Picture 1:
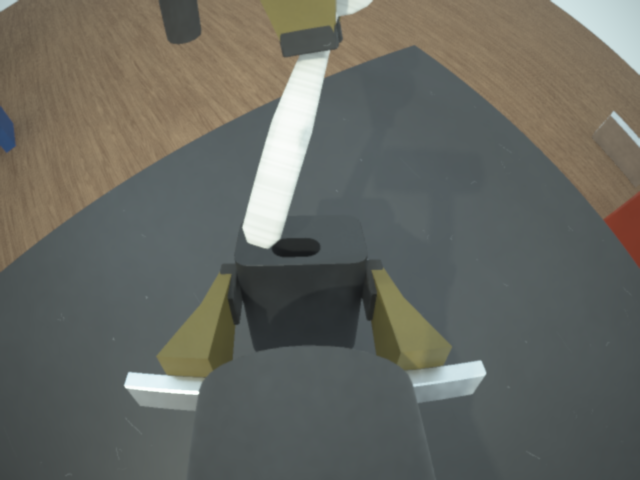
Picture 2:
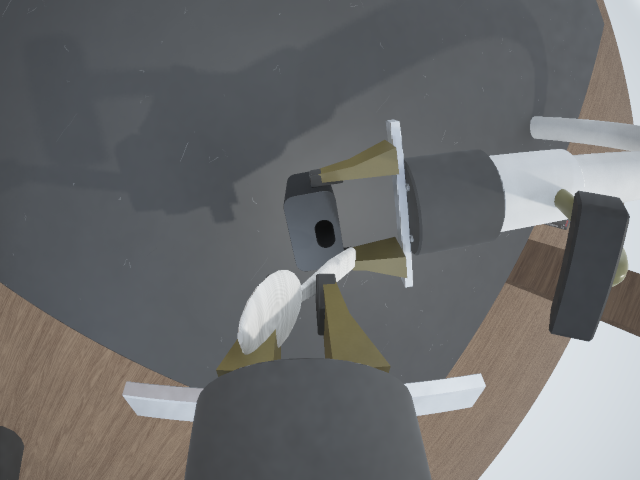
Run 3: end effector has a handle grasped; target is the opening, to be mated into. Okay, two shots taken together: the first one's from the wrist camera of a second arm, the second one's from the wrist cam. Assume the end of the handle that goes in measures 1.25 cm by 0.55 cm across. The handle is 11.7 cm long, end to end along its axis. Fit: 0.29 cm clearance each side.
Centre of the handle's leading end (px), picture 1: (258, 244)
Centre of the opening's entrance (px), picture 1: (296, 247)
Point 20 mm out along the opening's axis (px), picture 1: (294, 201)
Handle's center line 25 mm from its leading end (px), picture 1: (279, 168)
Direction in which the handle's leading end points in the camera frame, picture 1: [-0.29, 0.92, 0.26]
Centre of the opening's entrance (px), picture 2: (325, 234)
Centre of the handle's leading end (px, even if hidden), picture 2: (352, 257)
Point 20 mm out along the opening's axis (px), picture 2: (327, 248)
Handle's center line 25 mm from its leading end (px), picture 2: (339, 266)
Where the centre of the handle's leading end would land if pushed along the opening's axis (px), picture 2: (349, 247)
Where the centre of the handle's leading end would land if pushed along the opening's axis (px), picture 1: (262, 272)
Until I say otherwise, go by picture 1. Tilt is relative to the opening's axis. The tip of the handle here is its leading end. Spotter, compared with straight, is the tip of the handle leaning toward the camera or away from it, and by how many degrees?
Toward the camera, 20°
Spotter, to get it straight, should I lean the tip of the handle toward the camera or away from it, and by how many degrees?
Away from the camera, 20°
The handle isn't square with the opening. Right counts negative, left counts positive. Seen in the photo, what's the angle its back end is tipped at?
-19°
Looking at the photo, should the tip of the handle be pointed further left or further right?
It should be pointed further right.
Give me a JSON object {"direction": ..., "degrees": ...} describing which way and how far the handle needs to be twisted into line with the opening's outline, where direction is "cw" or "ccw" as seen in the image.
{"direction": "ccw", "degrees": 10}
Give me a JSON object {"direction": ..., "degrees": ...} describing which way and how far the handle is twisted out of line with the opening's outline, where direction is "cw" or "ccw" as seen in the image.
{"direction": "cw", "degrees": 10}
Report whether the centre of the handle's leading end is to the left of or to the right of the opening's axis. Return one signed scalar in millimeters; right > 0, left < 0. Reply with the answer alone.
-13
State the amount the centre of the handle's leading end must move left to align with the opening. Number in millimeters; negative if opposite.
-13
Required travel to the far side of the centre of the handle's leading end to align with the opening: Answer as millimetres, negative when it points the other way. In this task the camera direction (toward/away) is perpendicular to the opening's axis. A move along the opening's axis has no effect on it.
12
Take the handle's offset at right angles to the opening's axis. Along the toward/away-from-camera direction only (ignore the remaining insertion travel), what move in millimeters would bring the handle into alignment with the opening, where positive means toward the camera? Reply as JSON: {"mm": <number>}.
{"mm": -12}
